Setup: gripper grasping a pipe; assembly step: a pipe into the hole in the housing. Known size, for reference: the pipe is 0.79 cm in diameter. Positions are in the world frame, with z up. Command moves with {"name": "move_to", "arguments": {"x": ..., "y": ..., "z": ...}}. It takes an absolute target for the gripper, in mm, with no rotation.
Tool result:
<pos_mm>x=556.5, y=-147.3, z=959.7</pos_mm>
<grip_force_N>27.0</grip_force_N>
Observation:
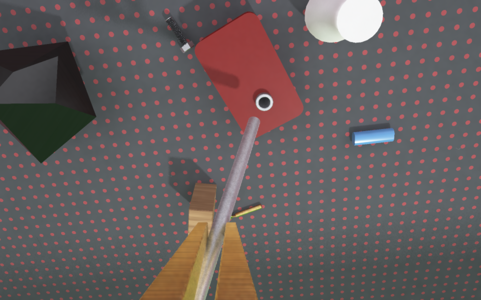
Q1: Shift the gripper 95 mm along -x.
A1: {"name": "move_to", "arguments": {"x": 461.5, "y": -147.3, "z": 959.7}}
